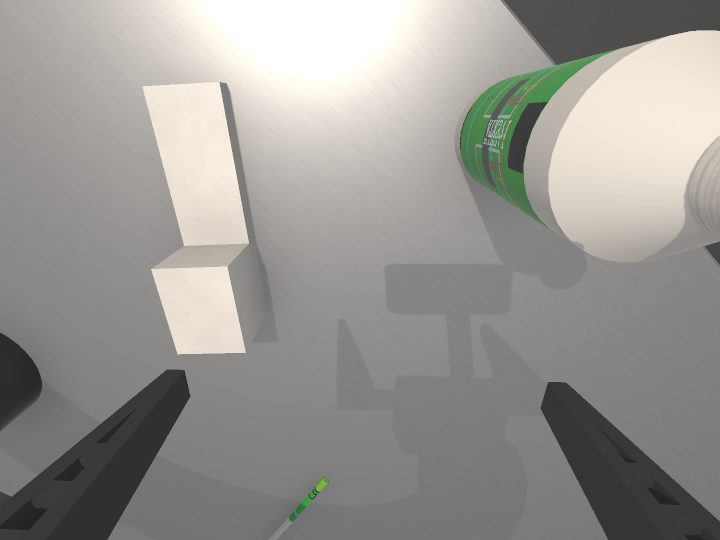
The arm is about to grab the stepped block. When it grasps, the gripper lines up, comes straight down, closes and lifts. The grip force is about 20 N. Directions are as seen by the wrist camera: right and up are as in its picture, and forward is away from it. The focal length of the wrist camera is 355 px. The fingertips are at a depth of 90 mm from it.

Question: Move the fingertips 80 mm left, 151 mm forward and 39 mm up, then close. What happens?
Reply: It's held firmly, and lifts cleanly.

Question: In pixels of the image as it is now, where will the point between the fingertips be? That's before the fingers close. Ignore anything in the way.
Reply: (244, 256)

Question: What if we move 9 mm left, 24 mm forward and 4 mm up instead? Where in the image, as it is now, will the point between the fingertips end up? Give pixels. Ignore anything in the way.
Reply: (333, 352)

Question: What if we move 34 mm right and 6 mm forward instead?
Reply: (490, 382)

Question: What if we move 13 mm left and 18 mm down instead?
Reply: (314, 459)

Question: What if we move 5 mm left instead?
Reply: (344, 389)
